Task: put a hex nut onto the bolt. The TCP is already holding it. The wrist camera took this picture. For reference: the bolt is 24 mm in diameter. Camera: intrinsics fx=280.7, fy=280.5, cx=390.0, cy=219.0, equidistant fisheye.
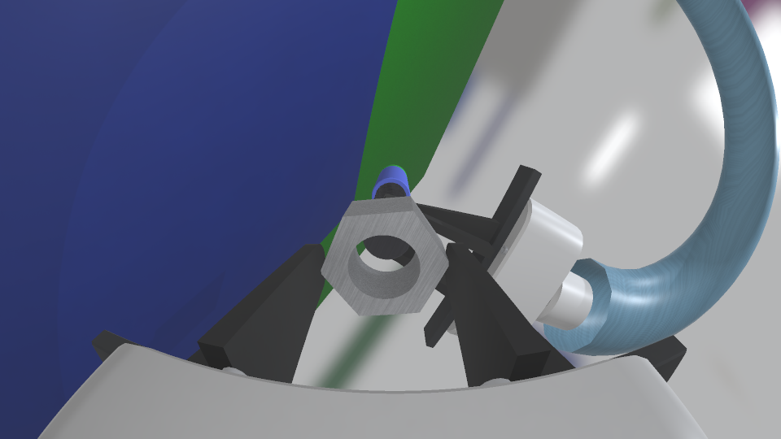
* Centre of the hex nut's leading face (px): x=386, y=245
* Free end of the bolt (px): x=386, y=238
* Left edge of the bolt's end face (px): x=363, y=235
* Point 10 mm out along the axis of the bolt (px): x=385, y=246
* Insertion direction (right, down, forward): [0.03, -0.30, 0.95]
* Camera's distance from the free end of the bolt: 13.2 cm
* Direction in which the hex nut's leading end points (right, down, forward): [0.02, -0.31, 0.95]
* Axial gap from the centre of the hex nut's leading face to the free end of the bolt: 19.3 mm
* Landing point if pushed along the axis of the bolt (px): x=387, y=228
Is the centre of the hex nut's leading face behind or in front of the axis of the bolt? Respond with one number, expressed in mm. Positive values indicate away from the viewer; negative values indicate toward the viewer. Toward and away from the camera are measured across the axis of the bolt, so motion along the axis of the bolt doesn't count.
-4.7
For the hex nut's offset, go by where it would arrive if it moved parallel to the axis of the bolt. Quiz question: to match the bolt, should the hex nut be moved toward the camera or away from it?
Away from it
